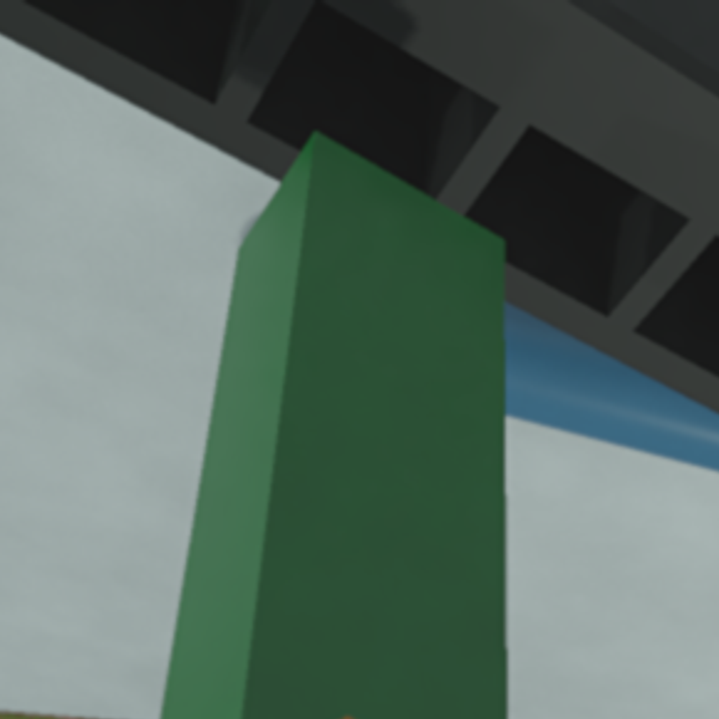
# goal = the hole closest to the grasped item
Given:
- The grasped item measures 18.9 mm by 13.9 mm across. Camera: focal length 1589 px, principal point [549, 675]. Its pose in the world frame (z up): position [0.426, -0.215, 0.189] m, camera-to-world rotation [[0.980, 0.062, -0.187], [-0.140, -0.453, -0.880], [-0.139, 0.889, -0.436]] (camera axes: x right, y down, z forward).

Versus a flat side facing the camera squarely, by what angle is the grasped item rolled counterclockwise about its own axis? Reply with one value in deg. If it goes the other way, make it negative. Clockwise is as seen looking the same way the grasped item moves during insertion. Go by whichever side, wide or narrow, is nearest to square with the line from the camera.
-27
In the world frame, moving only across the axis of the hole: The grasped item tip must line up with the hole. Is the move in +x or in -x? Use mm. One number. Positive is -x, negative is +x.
+0.9
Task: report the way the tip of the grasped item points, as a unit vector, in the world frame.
[-0.19, -0.20, -0.96]
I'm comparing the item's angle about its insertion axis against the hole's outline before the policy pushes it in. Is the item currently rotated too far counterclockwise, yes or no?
No.
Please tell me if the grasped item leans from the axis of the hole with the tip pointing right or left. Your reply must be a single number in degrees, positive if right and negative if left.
0
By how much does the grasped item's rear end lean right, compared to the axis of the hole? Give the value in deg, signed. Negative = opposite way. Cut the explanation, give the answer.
0
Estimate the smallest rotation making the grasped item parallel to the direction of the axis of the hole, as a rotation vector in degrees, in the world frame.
[0, 0, 0]
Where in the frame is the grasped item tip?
[371, 243]
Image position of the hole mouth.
[373, 114]
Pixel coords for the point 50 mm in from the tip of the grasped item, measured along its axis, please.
[336, 685]
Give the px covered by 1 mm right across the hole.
10.5
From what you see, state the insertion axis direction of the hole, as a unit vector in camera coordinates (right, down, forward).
[-0.02, -0.77, 0.64]
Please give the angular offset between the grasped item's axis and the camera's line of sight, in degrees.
36°
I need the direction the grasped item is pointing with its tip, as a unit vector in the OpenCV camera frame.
[-0.02, -0.77, 0.63]
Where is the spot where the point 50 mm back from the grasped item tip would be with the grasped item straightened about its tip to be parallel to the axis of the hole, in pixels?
[330, 681]
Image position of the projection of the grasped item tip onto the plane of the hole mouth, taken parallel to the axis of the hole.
[383, 115]
